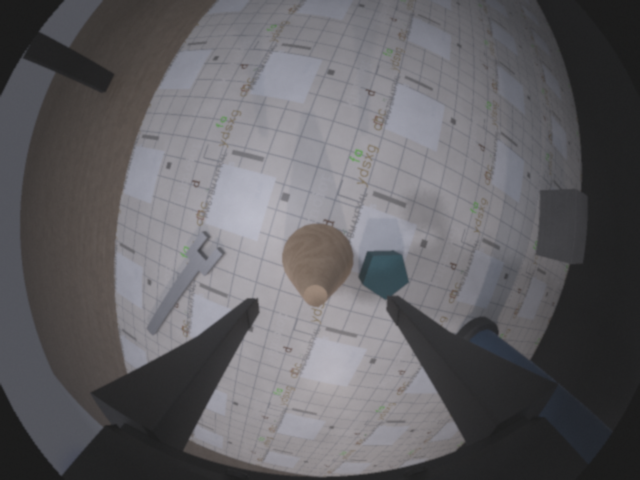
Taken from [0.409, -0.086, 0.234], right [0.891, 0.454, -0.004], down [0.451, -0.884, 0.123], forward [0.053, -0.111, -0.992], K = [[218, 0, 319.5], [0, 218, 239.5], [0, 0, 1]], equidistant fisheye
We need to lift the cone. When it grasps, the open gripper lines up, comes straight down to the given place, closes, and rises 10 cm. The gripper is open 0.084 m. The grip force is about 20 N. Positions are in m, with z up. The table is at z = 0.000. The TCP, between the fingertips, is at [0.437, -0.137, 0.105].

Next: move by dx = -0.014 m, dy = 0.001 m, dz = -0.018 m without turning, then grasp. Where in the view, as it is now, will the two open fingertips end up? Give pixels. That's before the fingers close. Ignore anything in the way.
[249, 284] and [364, 283]

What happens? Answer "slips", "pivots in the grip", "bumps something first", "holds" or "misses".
holds
